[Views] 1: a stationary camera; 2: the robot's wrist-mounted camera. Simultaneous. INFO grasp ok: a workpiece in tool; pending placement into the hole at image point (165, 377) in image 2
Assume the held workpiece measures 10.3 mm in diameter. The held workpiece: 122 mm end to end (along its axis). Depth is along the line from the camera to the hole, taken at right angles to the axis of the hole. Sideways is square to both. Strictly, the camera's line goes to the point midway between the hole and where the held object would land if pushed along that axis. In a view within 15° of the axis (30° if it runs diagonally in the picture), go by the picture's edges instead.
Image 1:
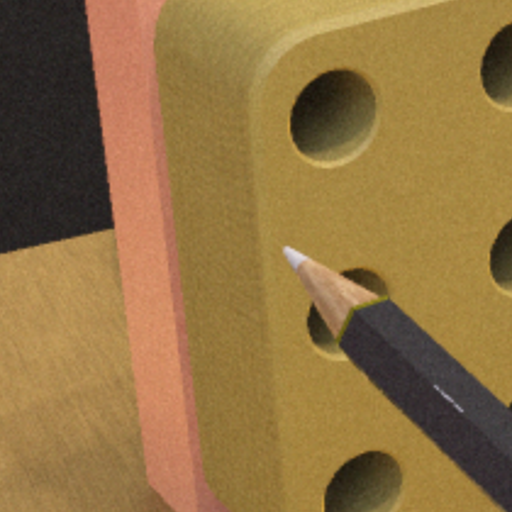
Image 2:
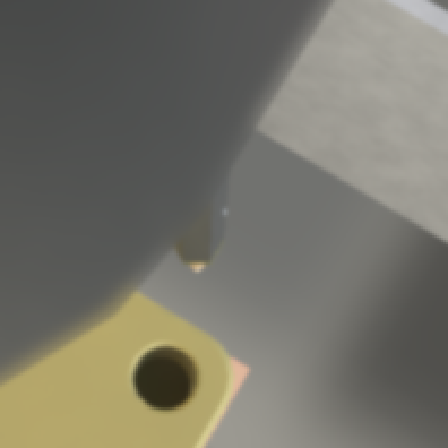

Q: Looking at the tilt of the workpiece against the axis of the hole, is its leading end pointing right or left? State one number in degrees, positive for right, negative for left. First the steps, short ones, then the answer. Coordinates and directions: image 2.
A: Leading end at x=197, y=267
30 mm back along its center line: x=197, y=234
If it were straight, that would be at x=206, y=242
The difference has a component of 9.1 px left
At about 5.31 px/mm, that's 9.1 / 5.31 = 1.7 mm
Its rear end leans asin(1.7 / 30) = 3° that way, so its leading end points right
=> 3
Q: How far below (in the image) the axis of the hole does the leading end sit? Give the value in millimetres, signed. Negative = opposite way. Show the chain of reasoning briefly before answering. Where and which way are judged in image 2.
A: Leading end at x=197, y=267, hole at x=165, y=377
Gap along the axis ≈ 24.1 mm
Pushed straight in, it lands at x=191, y=284
Its miss has a component of 93.5 px up in the image
Scale that way ≈ 4.33 px/mm
Offset = 93.5 / 4.33 = 21.6 mm
=> -21.6
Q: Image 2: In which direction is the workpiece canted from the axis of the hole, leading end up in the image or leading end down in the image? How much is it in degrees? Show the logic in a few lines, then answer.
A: Leading end at x=197, y=267
30 mm back along its center line: x=197, y=234
If it were straight, that would be at x=206, y=242
The difference has a component of 8.8 px up in the image
At about 5.23 px/mm, that's 8.8 / 5.23 = 1.7 mm
Its rear end leans asin(1.7 / 30) = 3° that way, so its leading end points down in the image
=> down, 3°
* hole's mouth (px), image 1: x=335, y=117
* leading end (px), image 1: x=286, y=250
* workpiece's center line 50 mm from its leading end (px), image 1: x=476, y=432
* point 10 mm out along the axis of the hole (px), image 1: x=368, y=138
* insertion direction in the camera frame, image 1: [-0.58, -0.32, 0.75]
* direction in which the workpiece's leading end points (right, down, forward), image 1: [-0.57, -0.39, 0.72]
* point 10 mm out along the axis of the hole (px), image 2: x=166, y=374
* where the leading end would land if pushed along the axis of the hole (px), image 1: x=209, y=190
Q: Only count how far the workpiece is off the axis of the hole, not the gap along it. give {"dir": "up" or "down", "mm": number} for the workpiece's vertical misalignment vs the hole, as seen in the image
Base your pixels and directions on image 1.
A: {"dir": "down", "mm": 19.7}
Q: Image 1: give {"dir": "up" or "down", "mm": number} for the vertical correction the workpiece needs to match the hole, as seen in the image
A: {"dir": "up", "mm": 19.7}
